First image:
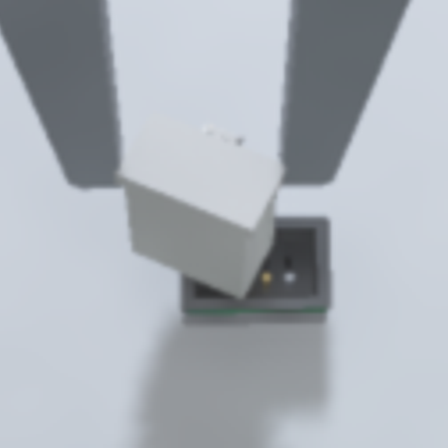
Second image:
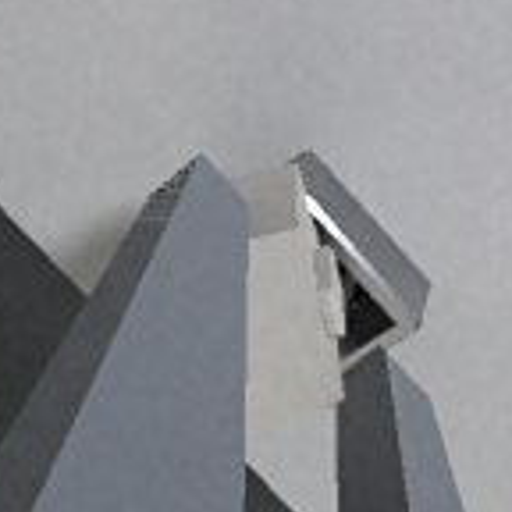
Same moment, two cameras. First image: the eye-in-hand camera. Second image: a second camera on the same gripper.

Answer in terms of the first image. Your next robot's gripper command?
Swing the held part's tail end 14° toward the bottom of the picture, pivoting on its leading end. Twist it 26° anticlockwise, as seen from its tail end. Shift the held part 5.7 mm to the right and 1.2 mm toward the bottom of the picture. Then push it straight in.
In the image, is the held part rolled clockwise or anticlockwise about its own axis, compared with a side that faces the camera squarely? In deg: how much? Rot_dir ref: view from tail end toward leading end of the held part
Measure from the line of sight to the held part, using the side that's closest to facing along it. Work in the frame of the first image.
clockwise, 26°
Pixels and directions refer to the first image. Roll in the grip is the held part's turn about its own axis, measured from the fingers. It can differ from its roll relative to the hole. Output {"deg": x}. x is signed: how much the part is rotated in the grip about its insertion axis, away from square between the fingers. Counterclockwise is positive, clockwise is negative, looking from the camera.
{"deg": -26}
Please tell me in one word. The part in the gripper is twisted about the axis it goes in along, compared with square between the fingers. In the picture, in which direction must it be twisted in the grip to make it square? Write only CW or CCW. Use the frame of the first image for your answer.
CCW
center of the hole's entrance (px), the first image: (255, 262)
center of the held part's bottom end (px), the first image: (202, 248)
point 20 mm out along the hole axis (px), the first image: (260, 212)
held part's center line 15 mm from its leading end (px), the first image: (201, 174)
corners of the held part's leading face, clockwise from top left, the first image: (163, 198), (272, 244), (242, 300), (132, 253)
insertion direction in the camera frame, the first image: [0.02, 0.14, 0.99]
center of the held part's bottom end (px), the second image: (271, 245)
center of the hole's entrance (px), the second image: (310, 290)
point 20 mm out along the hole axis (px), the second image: (258, 436)
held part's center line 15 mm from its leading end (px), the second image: (269, 324)
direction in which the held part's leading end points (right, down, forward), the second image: [-0.07, -0.28, 0.96]
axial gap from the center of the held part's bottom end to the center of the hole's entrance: 1.8 mm
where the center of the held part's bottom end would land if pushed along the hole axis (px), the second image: (276, 233)
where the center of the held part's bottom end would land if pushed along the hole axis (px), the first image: (202, 252)
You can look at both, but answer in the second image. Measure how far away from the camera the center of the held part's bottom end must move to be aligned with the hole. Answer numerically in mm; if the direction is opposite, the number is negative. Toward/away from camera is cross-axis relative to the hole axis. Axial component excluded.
4.0
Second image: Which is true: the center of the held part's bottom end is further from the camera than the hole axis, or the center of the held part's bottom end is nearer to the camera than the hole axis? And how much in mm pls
nearer, 4.0 mm
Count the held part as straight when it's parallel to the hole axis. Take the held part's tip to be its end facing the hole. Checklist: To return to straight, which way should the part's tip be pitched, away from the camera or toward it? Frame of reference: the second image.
The tip should be pitched 12° toward the camera.
